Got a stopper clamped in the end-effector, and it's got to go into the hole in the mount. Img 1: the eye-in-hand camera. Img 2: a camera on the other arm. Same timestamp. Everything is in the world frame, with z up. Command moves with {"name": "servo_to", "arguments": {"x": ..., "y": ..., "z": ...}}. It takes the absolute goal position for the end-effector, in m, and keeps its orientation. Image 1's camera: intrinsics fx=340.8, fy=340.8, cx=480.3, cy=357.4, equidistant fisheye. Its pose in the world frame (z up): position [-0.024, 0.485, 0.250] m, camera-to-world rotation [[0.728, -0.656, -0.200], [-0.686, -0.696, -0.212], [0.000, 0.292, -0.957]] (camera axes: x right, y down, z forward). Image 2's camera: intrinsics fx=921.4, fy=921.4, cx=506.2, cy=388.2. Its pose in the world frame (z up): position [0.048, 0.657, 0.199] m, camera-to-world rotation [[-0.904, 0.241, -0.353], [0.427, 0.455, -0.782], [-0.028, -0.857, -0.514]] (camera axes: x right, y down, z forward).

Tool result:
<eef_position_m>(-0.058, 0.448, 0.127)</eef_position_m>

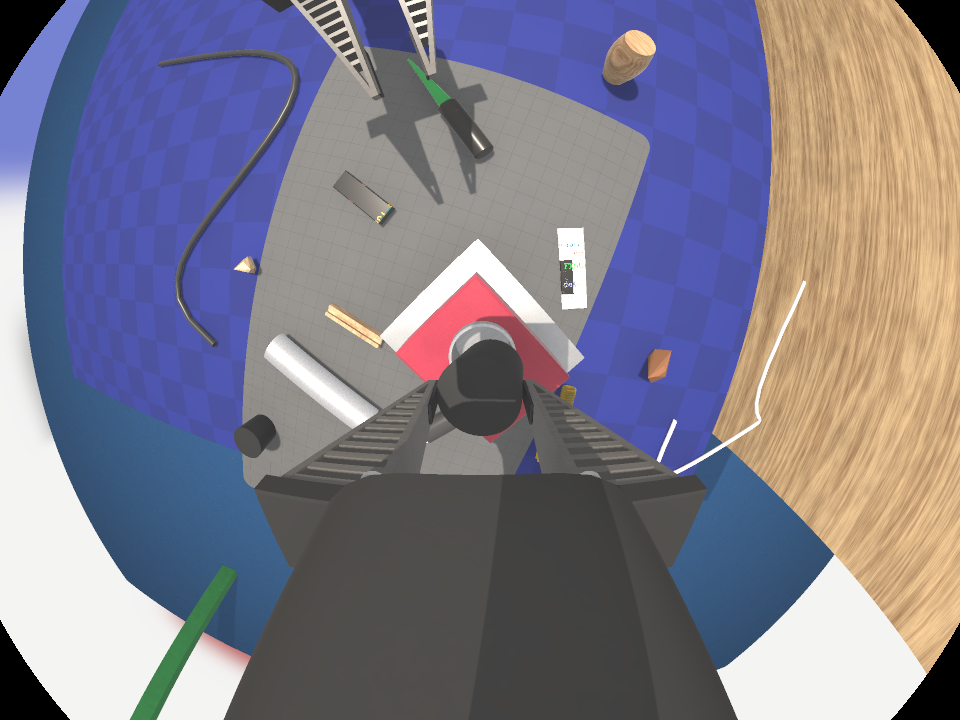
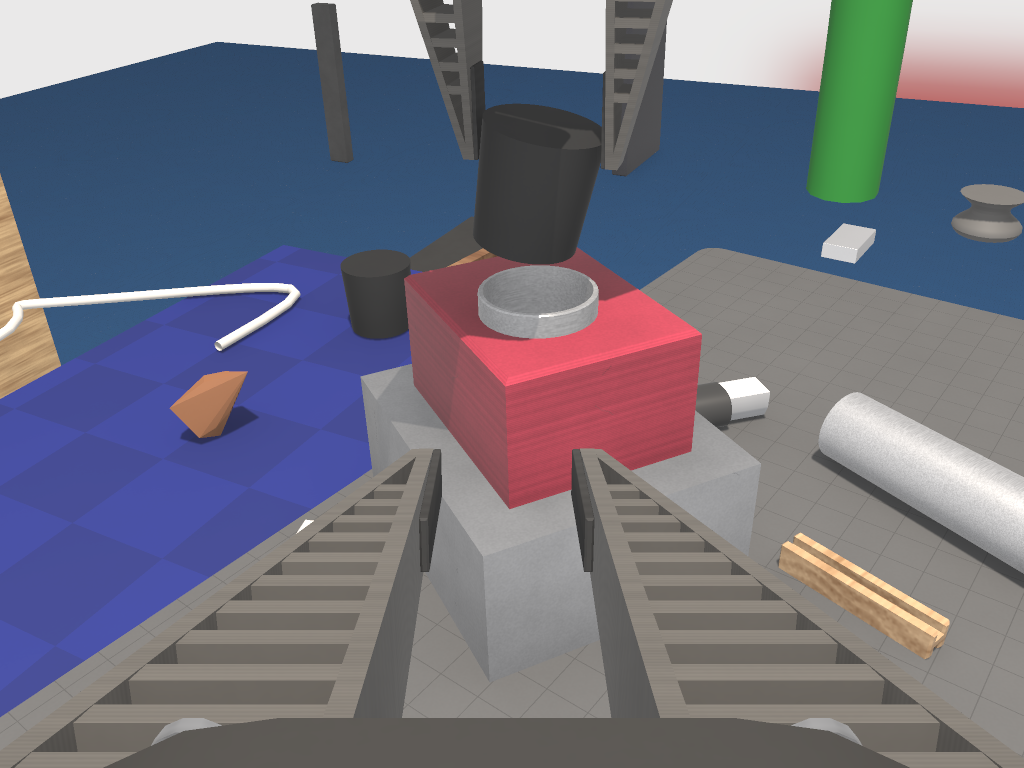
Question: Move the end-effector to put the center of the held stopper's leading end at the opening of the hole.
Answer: {"name": "servo_to", "arguments": {"x": -0.060, "y": 0.452, "z": 0.114}}
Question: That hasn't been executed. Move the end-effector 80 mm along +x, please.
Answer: {"name": "servo_to", "arguments": {"x": 0.022, "y": 0.448, "z": 0.127}}
